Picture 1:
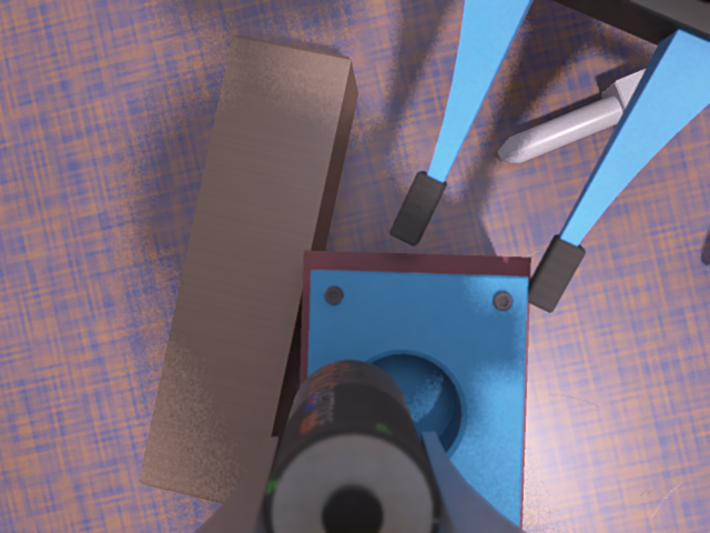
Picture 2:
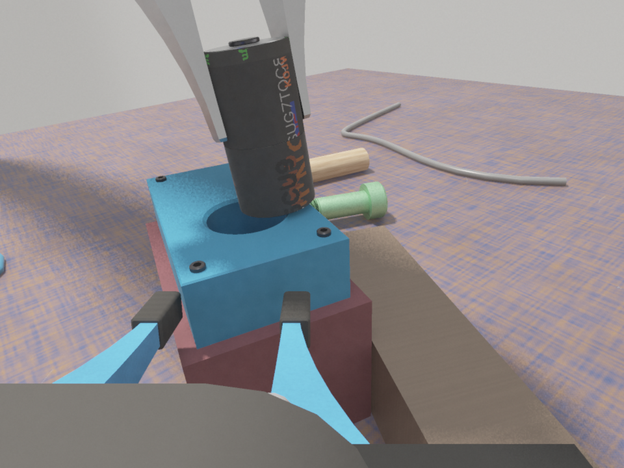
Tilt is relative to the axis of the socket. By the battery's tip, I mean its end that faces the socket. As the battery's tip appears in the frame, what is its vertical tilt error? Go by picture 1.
Tip tilted up
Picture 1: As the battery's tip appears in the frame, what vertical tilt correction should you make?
Tip tilted down
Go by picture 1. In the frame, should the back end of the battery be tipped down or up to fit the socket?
up
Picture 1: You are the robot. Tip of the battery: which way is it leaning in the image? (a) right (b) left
b
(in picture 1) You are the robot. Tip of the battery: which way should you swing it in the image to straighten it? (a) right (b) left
a
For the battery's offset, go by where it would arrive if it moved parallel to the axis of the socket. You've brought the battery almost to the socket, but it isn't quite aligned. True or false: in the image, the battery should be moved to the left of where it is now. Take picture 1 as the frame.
False
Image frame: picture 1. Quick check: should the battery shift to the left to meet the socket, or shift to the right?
It should shift to the right.
